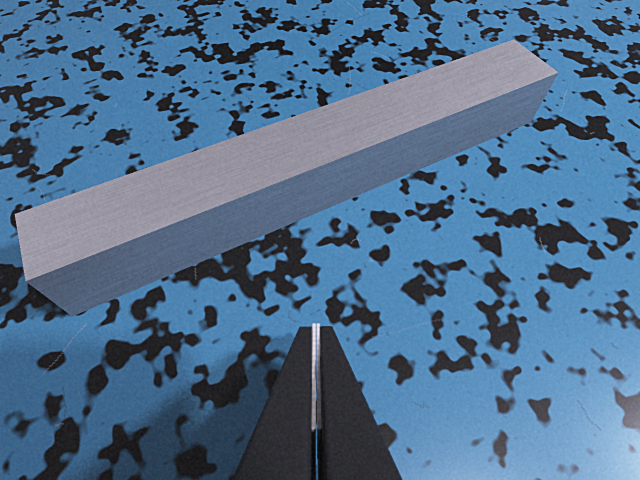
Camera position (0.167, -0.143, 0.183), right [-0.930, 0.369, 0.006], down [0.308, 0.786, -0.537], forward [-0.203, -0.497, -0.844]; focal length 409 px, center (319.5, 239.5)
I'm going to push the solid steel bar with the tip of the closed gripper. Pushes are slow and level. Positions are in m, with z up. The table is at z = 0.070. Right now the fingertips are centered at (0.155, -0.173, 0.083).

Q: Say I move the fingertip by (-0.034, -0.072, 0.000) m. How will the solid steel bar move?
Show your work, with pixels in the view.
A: The push goes from (316, 347) to (330, 125).
In the view, it goes mostly up.
The center of mass is at (323, 159).
The push's line passes through the center of mass.
Pushing up, through the center of mass, slides it with almost no turn.
Answer: It slides along with almost no turn.

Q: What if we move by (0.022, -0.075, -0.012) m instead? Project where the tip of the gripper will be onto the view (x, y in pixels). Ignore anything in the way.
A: (180, 187)

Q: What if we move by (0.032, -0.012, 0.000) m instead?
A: (176, 351)

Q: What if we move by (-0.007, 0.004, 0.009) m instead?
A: (349, 341)
